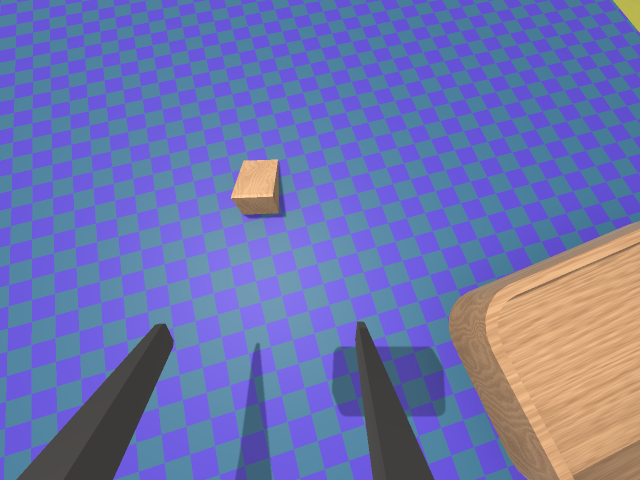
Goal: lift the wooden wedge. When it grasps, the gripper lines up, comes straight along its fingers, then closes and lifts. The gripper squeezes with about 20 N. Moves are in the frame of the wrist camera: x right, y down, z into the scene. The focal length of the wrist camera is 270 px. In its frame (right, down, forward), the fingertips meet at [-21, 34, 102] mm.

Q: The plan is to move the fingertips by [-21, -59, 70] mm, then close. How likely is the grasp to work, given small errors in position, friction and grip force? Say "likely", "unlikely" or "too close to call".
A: unlikely

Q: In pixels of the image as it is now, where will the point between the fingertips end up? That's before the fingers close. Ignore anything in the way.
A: [253, 201]

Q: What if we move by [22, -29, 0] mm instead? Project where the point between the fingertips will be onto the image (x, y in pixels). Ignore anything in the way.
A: [322, 254]

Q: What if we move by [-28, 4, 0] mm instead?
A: [189, 343]
